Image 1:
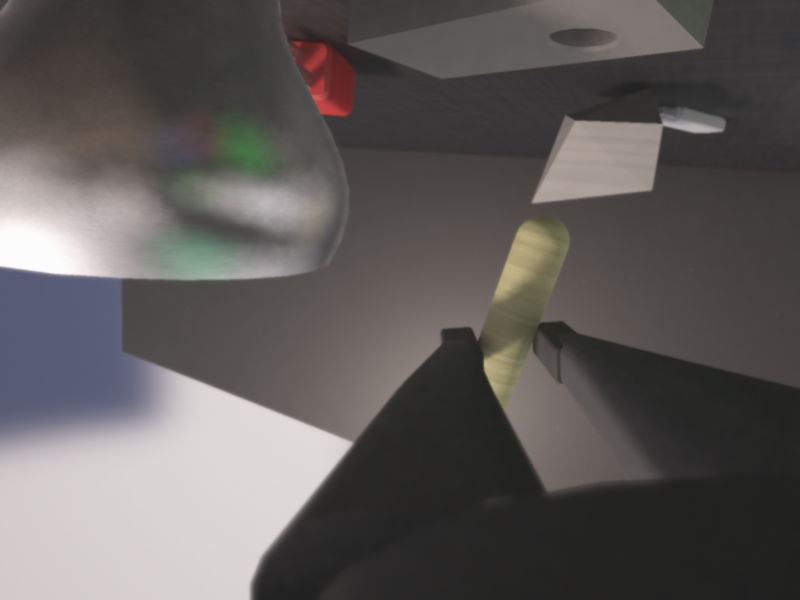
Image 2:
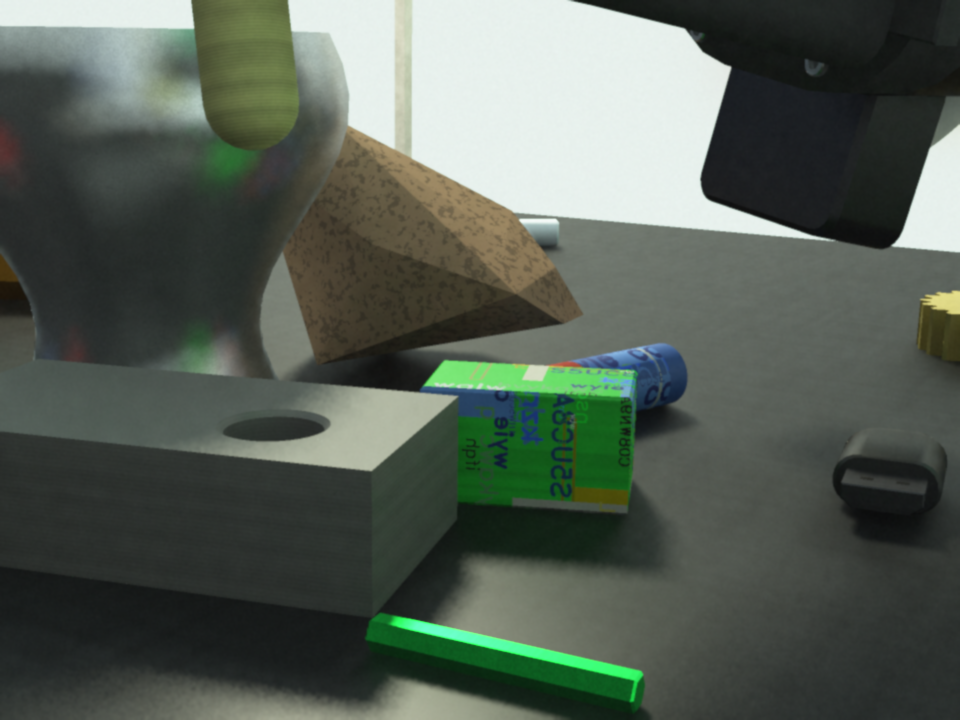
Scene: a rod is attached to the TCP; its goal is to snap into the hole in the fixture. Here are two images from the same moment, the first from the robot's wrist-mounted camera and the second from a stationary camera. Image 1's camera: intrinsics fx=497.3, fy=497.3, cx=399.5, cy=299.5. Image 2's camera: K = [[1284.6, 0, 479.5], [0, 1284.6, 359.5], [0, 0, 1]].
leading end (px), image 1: (551, 216)
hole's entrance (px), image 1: (582, 40)
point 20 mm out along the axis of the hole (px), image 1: (568, 126)
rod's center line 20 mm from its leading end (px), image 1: (524, 287)
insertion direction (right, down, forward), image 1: [0.10, -0.97, -0.20]
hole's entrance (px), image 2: (273, 424)
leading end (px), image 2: (256, 149)
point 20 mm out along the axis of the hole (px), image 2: (270, 299)
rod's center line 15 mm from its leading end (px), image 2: (245, 47)
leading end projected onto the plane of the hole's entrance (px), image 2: (263, 426)
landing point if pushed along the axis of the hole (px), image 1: (579, 43)
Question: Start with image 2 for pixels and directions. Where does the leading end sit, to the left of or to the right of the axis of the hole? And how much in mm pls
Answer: 1.6 mm left
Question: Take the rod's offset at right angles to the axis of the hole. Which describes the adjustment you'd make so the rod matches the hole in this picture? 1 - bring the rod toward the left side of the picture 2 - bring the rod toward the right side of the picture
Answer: 2
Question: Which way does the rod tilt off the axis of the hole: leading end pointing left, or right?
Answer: right
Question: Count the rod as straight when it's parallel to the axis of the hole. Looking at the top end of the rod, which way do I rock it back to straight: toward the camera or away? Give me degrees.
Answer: Toward the camera, 10°
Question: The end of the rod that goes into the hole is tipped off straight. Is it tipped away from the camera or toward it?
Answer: toward
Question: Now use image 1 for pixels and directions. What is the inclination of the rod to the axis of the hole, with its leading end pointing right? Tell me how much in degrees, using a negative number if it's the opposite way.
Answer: 11
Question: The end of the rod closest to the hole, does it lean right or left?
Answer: It leans right.
